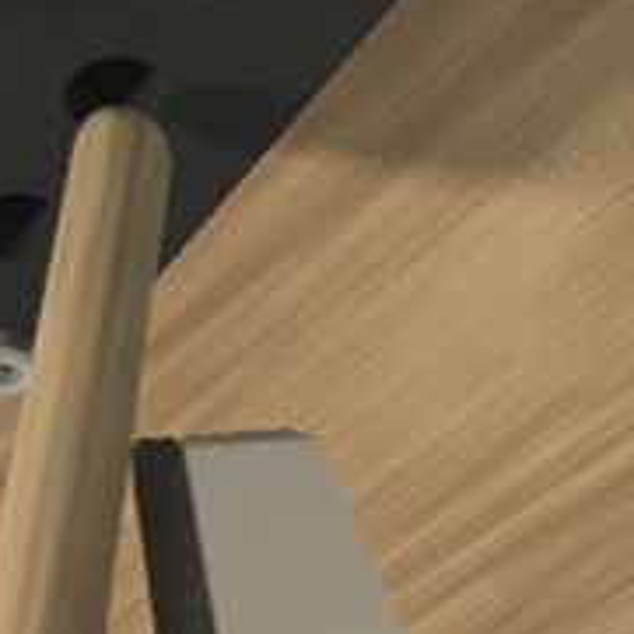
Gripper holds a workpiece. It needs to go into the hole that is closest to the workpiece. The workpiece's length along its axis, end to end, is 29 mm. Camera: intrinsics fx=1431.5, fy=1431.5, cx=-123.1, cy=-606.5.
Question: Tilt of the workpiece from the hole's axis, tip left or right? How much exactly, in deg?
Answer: 17° right
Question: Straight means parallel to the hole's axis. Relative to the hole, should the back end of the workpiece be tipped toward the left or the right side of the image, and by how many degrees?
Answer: Toward the right side, 17 degrees
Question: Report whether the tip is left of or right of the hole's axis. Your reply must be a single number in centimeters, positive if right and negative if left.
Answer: +0.04
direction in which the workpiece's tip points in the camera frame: [0.30, -0.42, 0.86]
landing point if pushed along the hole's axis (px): [123, 92]
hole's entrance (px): [116, 95]
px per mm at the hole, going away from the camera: 11.7
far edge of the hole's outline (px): [123, 131]
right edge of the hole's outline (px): [170, 87]
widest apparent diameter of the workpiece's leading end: 43 px
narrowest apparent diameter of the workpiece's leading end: 28 px
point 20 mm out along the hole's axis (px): [184, 468]
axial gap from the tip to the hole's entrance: 0.18 cm
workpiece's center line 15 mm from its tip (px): [84, 380]
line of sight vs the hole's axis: 52°
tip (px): [128, 119]
